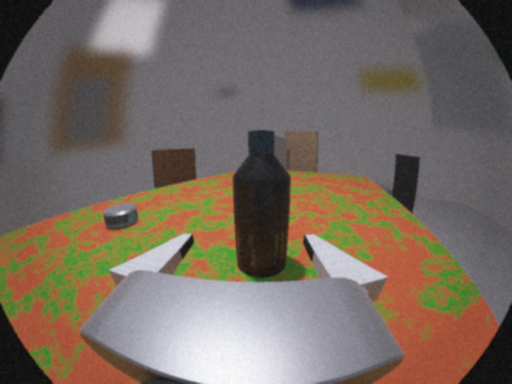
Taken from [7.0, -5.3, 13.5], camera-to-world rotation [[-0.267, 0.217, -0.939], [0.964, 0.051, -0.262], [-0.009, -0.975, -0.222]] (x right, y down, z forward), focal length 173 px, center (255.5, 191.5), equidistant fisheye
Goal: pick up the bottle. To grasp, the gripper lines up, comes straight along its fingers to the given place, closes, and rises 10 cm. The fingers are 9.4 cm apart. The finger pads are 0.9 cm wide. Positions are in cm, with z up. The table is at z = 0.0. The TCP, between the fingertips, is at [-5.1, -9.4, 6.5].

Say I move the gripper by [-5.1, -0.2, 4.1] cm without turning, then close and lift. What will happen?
It's held firmly, and lifts cleanly.
